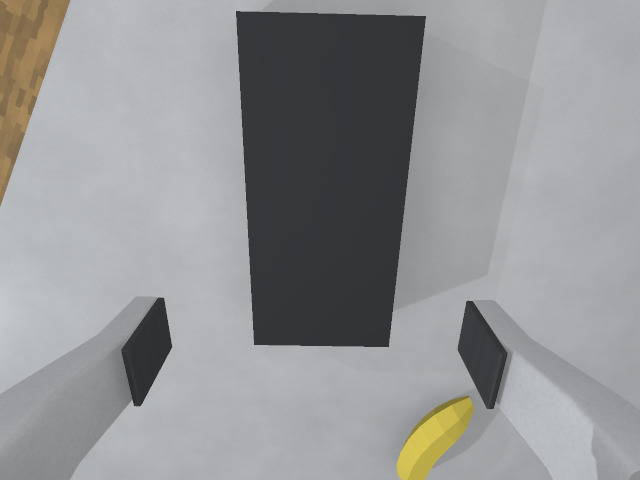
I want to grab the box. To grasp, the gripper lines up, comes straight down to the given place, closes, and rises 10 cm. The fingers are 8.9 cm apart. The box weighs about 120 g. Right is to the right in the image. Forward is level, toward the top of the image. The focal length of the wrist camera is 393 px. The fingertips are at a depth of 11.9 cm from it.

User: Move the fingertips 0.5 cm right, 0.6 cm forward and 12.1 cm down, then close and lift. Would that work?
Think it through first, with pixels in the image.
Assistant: Open fingertips: (248, 190) and (401, 192)
Their height above the table: 0.6 cm
Way in: clear.
The fingers overlap it by 2.7 cm from their tips.
Width at the pads: 8.1 cm
Once gripped, the pads press on it head-on.
Weight: about 120 g
Center of mass: (325, 198), 0.2 cm horizontally from the middle of where it's gripped
The pads can hold that.
Answer: Yes
